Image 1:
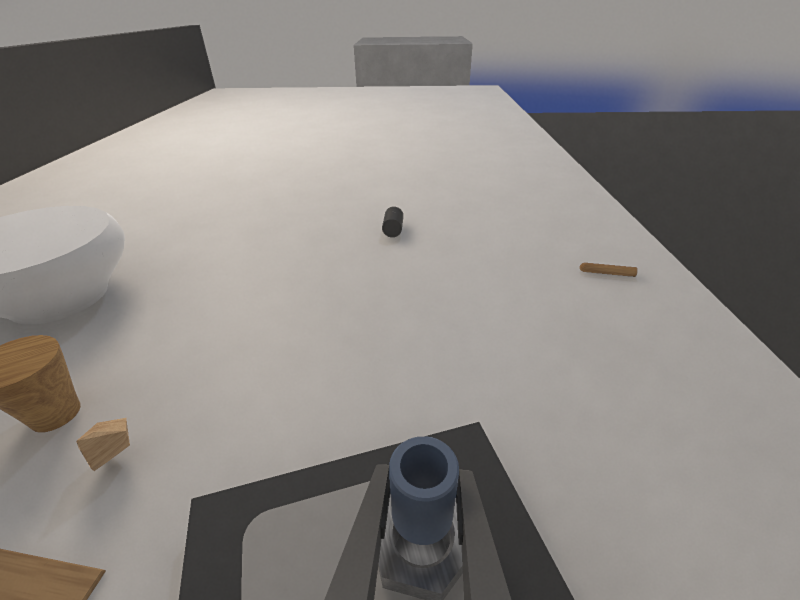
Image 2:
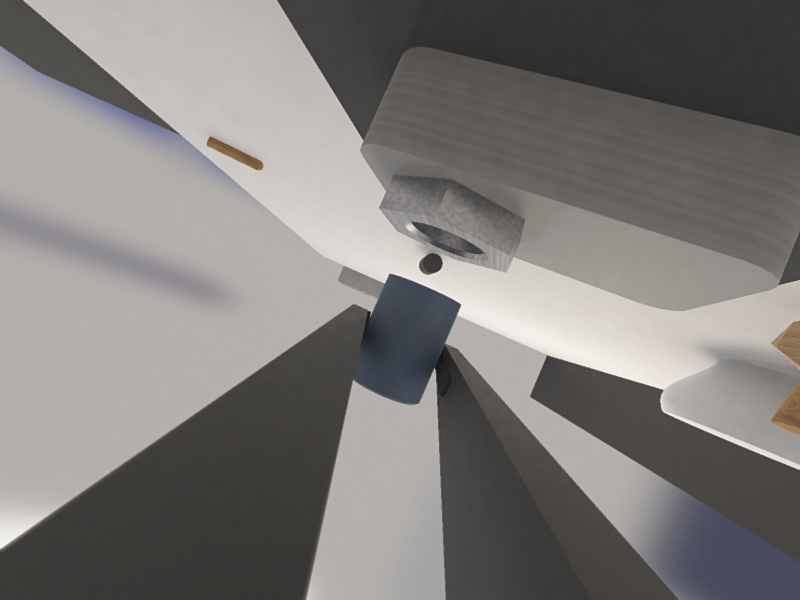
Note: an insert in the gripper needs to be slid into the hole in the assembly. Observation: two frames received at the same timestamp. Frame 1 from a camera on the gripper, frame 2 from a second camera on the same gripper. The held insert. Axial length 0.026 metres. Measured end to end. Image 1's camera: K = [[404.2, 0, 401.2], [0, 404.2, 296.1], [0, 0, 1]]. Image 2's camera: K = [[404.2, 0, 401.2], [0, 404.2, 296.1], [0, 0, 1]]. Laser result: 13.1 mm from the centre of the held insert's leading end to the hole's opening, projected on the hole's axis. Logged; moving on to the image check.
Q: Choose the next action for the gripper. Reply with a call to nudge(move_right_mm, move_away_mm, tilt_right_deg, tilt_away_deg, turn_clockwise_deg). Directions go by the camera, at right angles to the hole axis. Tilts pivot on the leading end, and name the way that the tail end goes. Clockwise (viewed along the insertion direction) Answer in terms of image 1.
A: nudge(0.0, 0.0, 0, 0, 0)
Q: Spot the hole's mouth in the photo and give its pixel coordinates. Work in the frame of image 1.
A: (421, 530)
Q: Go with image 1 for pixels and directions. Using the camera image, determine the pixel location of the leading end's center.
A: (422, 511)
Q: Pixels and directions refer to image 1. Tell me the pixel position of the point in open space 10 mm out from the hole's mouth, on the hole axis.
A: (422, 516)
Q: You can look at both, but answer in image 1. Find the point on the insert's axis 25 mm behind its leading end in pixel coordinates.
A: (423, 468)
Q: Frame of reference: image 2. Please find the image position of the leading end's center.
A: (425, 289)
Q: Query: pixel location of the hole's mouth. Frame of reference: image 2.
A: (445, 242)
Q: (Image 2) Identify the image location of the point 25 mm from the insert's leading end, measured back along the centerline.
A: (384, 382)
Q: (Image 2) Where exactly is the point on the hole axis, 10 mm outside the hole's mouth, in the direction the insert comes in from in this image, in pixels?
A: (430, 278)
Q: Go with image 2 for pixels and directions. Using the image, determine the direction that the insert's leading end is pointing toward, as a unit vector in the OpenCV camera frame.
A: [0.40, -0.92, 0.04]
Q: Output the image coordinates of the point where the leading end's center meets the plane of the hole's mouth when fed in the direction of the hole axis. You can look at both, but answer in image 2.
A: (445, 241)
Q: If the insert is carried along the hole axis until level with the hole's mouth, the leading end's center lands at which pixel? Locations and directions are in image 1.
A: (421, 530)
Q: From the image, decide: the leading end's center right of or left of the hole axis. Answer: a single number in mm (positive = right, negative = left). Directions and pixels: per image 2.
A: 0.0
